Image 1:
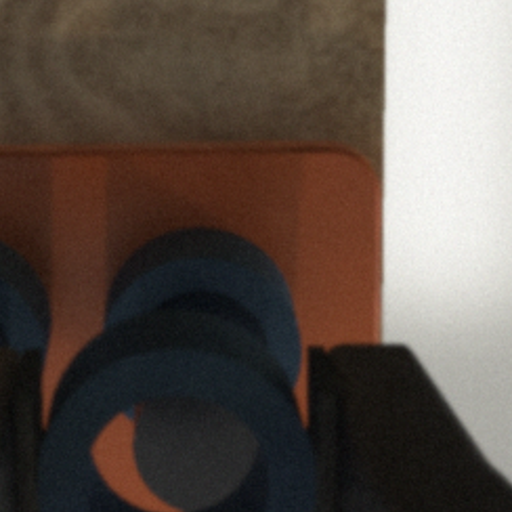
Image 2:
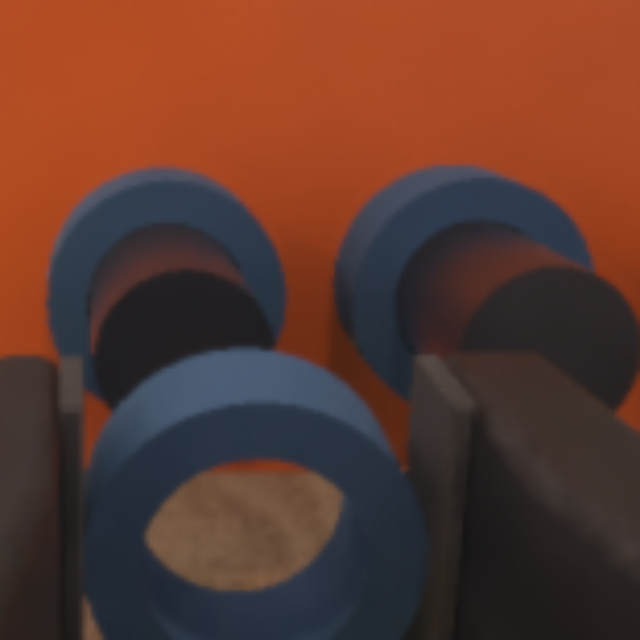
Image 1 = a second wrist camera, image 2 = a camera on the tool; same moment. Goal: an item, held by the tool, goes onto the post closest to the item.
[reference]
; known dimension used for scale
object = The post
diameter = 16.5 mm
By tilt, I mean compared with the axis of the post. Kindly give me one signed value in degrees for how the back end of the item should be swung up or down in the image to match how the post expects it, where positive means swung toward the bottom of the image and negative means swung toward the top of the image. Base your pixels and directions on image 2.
-4°
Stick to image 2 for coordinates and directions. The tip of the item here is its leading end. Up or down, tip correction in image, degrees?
Down 4°
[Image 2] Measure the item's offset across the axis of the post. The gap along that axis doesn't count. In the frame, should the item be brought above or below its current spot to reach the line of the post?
Above
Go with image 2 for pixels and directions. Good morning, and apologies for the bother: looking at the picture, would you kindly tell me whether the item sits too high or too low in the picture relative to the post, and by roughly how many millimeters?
Too low, by 8.3 mm
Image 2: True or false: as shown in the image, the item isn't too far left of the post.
True
